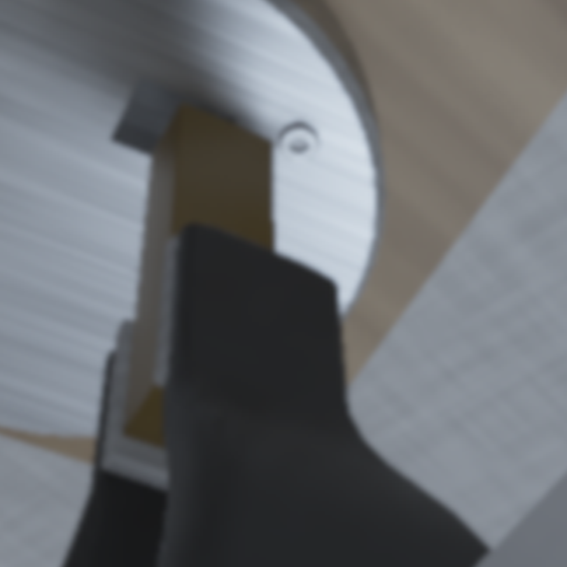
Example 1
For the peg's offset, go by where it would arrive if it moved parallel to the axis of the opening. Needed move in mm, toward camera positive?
1.7 mm
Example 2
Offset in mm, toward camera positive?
-1.7 mm
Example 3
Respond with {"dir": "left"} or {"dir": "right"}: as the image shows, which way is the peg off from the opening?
{"dir": "right"}
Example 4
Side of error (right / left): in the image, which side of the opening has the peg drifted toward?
Right
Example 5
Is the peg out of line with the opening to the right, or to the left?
right
